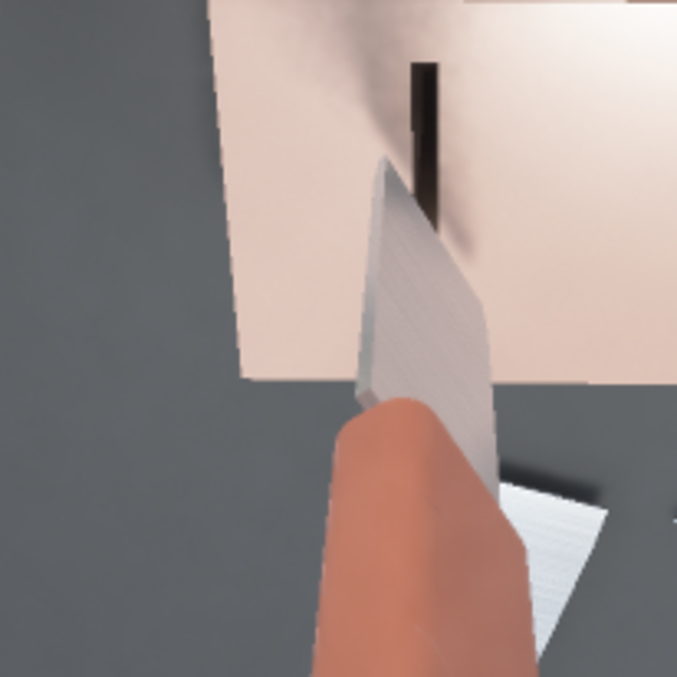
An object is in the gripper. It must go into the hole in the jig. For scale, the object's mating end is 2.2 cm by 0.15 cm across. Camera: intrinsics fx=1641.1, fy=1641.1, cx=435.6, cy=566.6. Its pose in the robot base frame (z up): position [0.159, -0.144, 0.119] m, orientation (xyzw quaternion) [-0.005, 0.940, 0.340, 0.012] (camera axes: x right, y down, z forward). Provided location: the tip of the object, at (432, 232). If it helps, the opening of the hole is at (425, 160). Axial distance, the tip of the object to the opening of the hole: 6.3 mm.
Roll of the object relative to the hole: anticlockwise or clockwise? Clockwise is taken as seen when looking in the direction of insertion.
anticlockwise
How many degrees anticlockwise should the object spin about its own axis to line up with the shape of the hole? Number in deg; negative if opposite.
-31.7
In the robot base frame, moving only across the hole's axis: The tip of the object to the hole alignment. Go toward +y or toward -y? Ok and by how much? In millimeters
6 mm -y
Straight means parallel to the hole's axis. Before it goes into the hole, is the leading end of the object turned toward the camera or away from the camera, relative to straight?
away
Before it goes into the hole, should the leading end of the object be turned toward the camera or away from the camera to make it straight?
toward
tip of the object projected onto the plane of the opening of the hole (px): (433, 206)
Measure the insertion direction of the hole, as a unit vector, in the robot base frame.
[0.00, 0.00, -1.00]
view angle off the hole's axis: 26.0°
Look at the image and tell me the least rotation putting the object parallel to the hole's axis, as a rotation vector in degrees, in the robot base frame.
[-7, 2, 0]
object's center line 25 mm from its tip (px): (432, 320)
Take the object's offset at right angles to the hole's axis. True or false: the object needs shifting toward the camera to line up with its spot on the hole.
True
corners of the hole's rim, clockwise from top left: (410, 62), (439, 63), (438, 250), (412, 250)
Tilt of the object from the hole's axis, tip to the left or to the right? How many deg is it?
1.2° left
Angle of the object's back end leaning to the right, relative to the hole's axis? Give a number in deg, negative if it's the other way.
1.2
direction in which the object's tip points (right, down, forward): [0.00, -0.54, 0.84]
